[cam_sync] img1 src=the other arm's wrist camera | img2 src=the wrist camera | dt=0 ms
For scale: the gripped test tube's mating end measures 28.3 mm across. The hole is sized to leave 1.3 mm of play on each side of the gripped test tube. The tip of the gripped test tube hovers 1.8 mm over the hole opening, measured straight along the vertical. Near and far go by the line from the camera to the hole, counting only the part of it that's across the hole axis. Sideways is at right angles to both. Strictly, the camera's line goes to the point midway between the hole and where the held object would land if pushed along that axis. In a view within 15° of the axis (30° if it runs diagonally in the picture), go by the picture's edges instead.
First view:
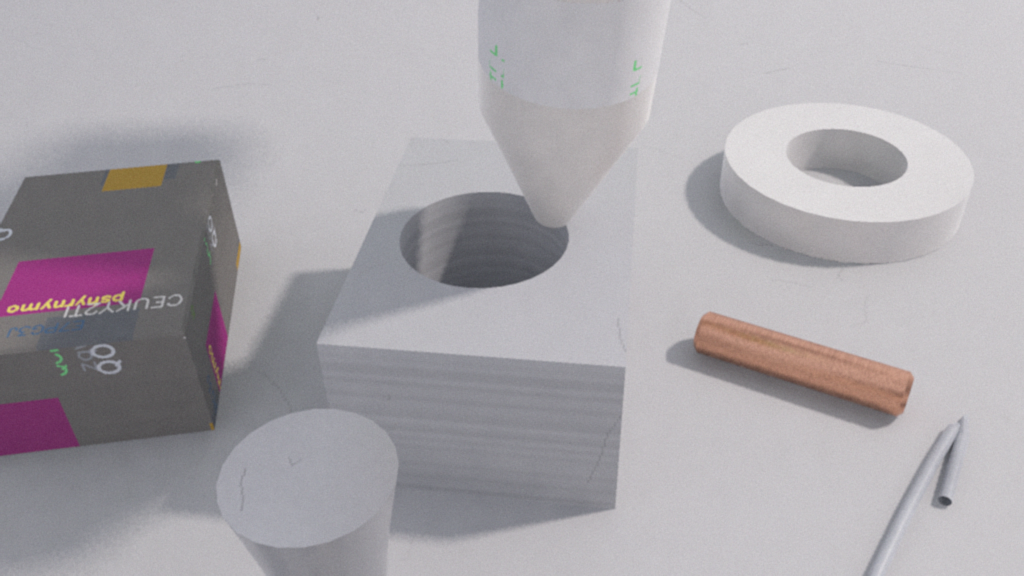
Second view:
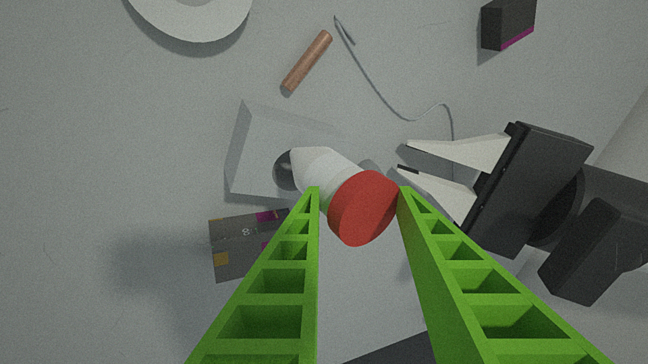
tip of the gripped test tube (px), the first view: x=553, y=214
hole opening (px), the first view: x=484, y=236
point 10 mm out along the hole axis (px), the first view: x=481, y=189
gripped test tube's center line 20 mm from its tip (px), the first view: x=561, y=126
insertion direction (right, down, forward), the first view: [0.02, 0.79, 0.61]
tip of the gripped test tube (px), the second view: x=294, y=153
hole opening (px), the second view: x=295, y=170
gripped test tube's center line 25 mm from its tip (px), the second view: x=316, y=170
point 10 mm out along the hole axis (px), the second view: x=301, y=178
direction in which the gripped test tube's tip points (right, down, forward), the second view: [-0.55, -0.45, 0.70]
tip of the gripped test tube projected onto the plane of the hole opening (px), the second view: x=293, y=151
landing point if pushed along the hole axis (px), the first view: x=553, y=222
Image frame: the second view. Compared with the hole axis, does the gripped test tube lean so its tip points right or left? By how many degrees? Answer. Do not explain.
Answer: 9° left
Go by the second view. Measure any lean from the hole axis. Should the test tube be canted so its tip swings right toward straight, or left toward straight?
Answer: Right
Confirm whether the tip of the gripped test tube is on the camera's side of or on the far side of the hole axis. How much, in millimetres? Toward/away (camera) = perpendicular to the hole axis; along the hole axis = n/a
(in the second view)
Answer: 12.1 mm to the camera's side
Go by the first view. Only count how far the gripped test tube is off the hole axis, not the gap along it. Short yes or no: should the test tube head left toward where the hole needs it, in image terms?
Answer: Yes
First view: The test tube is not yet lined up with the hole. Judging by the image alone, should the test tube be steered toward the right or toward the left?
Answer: Toward the left
